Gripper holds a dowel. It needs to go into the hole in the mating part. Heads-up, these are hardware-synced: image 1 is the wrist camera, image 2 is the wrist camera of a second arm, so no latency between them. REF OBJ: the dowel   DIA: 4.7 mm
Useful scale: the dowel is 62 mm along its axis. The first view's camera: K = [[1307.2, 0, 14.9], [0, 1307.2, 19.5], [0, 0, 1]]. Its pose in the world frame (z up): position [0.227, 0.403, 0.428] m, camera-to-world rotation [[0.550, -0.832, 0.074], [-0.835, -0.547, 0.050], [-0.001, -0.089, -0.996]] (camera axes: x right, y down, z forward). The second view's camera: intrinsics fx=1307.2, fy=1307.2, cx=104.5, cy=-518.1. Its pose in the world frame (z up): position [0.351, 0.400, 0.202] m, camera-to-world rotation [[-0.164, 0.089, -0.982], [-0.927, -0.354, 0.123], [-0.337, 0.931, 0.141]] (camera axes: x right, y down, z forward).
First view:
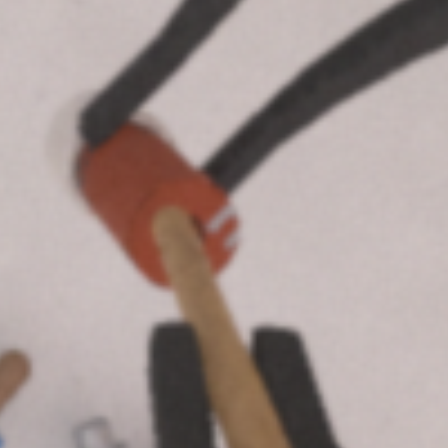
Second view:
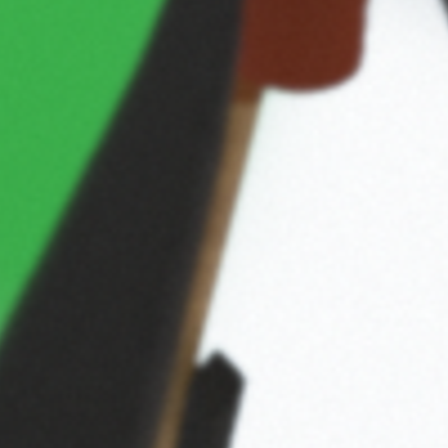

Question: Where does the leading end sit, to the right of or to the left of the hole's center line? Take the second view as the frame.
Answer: left

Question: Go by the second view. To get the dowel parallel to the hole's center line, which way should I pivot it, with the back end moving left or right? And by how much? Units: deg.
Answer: right, 8°

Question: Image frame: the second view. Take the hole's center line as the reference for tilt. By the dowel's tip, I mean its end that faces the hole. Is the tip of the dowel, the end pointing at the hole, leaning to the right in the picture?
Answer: Yes

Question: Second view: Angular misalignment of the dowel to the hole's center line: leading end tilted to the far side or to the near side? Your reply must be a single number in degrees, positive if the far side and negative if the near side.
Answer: -6

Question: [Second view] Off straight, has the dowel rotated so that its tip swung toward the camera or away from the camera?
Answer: Toward the camera
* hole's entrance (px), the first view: (185, 236)
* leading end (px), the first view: (171, 225)
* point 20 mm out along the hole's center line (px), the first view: (241, 297)
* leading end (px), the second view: (242, 87)
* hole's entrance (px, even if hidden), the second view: (290, 48)
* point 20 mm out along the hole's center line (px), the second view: (277, 224)
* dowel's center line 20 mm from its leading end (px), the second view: (205, 238)
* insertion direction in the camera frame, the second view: [0.03, -0.98, -0.21]
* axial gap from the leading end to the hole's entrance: 0.0044 m
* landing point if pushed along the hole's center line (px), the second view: (245, 47)
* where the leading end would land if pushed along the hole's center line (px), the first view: (161, 213)
